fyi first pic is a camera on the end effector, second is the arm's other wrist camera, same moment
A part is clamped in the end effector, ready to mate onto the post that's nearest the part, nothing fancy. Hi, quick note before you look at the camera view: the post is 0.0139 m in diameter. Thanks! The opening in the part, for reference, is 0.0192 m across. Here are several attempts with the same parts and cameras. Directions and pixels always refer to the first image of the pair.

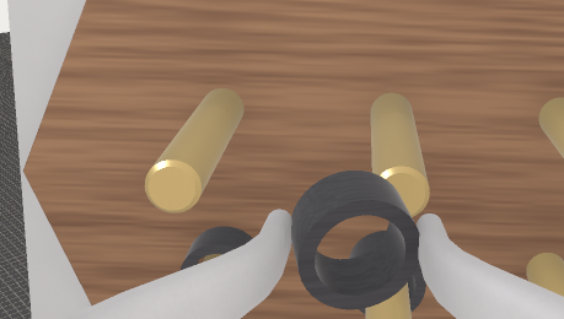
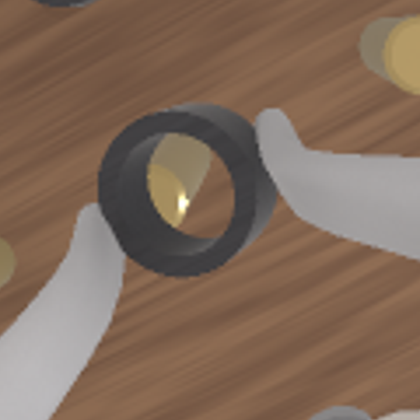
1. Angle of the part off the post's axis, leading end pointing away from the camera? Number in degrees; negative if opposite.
-7

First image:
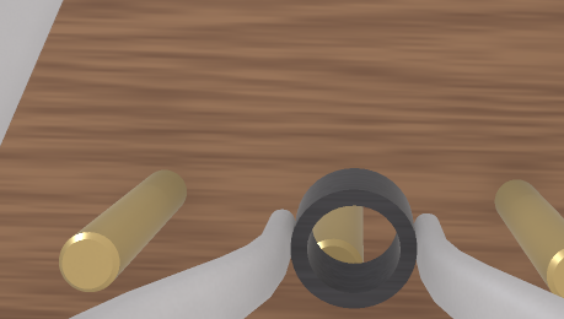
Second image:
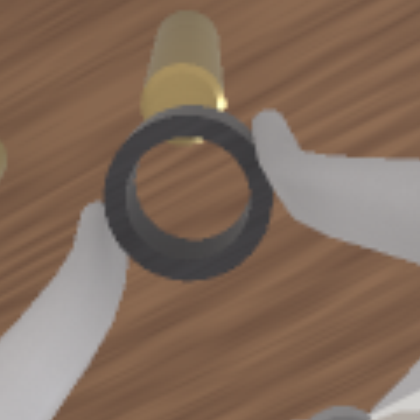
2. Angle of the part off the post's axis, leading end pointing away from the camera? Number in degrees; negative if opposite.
-7
